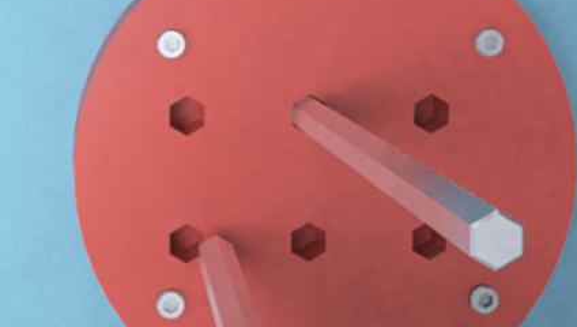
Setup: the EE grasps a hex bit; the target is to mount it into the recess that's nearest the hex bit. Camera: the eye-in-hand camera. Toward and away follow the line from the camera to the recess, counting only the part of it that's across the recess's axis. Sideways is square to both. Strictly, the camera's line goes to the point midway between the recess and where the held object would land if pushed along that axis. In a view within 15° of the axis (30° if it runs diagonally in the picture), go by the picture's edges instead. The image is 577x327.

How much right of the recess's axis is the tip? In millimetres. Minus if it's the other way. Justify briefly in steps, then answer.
Tip at (215, 252), recess at (186, 243)
Gap along the axis ≈ 4.0 mm
Pushed straight in, it lands at (211, 245)
Its miss has a component of 21.5 px right
Scale that way ≈ 6.38 px/mm
Offset = 21.5 / 6.38 = 3.4 mm
So: 3.4
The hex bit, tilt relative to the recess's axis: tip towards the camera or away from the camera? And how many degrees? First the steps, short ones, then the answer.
If it were straight, the hex bit would be seen about 18° from end-on
It's seen about 20° from end-on
Its back end leans 20 - 18 = 2° away from the camera, so its tip points towards the camera
So: Towards, 2°
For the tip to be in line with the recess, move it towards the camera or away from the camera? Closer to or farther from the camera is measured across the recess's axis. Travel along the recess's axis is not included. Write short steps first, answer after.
Tip at (215, 252), recess at (186, 243)
Gap along the axis ≈ 4.0 mm
Pushed straight in, it lands at (211, 245)
Its miss has a component of 12.4 px away from the camera
Scale that way ≈ 6.26 px/mm
Offset = 12.4 / 6.26 = 2.0 mm
So: Towards
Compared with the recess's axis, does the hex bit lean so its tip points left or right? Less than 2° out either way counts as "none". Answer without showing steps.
Right
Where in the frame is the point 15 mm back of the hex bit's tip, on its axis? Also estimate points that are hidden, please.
(227, 288)
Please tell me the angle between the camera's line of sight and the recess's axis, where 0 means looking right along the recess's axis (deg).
17°
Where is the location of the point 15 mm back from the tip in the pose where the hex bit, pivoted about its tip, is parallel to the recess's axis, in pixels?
(231, 283)
